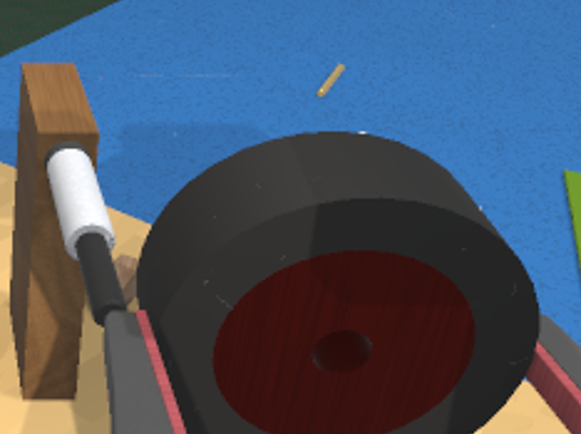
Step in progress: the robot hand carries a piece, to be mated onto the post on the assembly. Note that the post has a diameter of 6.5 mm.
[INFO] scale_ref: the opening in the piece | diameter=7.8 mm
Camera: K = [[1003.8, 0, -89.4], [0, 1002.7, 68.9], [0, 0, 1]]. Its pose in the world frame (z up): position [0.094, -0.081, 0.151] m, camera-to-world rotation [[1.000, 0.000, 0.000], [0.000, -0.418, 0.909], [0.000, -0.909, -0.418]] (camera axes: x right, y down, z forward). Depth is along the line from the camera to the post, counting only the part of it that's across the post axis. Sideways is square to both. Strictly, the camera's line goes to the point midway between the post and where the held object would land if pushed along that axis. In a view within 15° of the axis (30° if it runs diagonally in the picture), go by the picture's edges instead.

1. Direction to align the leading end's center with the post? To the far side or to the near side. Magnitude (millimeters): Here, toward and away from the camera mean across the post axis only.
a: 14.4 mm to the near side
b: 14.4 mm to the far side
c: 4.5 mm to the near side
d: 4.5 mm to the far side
b

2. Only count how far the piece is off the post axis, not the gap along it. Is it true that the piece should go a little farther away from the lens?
Yes

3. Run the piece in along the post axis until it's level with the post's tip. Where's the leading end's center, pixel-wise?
[256, 191]

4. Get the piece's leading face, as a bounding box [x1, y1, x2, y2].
[135, 129, 479, 396]

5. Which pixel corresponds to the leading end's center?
[304, 272]

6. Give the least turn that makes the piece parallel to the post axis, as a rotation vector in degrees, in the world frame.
[-2, 0, 3]

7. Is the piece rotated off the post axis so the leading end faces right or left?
Right

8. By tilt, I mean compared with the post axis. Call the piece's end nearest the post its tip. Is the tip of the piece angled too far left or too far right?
Too far right

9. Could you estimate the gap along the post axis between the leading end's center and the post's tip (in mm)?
22.9 mm

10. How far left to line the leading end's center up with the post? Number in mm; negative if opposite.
31.5

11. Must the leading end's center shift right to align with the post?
No

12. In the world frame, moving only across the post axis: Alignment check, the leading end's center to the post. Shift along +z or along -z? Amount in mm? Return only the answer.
-z, 26.2 mm

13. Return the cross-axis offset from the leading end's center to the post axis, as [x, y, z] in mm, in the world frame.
[-22.6, 0.0, -26.2]

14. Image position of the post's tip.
[111, 315]

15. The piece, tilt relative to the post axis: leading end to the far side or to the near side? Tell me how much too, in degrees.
Near side, 0.9°

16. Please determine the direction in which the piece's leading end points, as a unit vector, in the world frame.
[0.05, 1.00, 0.04]

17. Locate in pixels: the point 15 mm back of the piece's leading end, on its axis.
[337, 342]

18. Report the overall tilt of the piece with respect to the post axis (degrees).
3.8°
